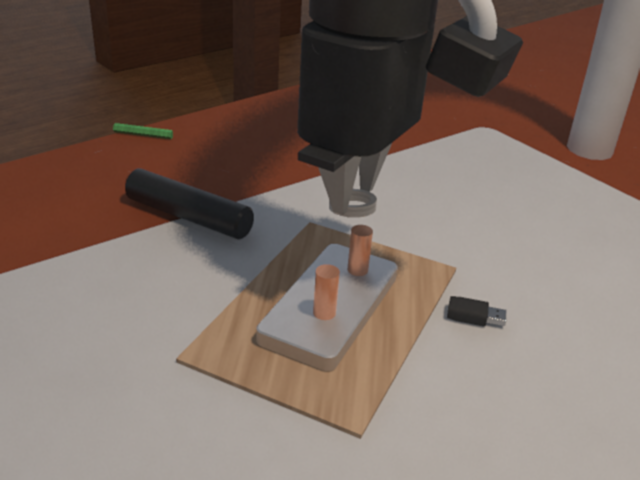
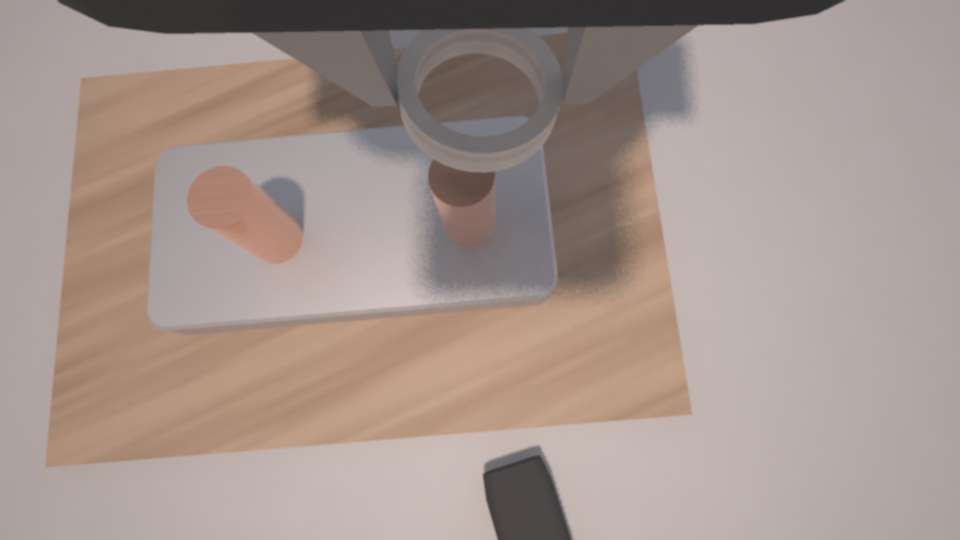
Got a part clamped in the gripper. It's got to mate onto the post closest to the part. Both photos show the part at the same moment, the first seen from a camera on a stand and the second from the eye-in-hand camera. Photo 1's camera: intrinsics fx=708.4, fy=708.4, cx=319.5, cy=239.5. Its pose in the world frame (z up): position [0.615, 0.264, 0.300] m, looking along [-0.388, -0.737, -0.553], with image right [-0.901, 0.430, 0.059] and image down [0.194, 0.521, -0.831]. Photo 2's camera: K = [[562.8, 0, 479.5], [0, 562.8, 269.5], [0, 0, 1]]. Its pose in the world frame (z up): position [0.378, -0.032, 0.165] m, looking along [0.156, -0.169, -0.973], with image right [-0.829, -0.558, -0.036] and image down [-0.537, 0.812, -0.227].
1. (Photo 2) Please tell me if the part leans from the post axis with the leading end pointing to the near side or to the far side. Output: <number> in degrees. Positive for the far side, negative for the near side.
-5
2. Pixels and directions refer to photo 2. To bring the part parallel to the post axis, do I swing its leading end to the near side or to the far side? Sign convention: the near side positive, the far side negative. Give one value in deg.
-5
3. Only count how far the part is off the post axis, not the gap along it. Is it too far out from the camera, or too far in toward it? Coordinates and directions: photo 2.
Too far out from the camera, 9.9 mm.
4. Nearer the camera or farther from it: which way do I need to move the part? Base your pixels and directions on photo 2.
Nearer the camera.
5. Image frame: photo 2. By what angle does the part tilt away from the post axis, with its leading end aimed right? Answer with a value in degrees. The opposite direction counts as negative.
-6
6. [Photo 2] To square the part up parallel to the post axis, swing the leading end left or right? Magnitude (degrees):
right, 6°
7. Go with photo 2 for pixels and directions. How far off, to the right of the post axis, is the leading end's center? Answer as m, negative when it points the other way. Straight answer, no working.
0.0052
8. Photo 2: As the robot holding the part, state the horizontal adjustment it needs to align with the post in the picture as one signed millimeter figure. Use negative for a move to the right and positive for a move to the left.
+5.2 mm
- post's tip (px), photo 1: (362, 230)
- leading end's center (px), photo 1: (352, 208)
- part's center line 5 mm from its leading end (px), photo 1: (352, 200)
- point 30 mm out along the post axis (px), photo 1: (366, 190)
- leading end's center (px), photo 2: (478, 103)
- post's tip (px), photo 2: (461, 175)
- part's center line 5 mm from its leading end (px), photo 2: (479, 87)
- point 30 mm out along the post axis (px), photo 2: (448, 102)
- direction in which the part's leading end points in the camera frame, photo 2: [-0.06, 0.32, 0.94]
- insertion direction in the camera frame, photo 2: [0.04, 0.23, 0.97]
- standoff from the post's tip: 0.0112 m
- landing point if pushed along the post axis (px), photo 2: (480, 130)
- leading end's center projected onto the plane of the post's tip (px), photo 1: (351, 222)
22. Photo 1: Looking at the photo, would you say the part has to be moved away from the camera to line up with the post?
No
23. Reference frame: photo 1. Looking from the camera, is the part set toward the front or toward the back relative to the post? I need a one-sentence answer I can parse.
It is set toward the back.
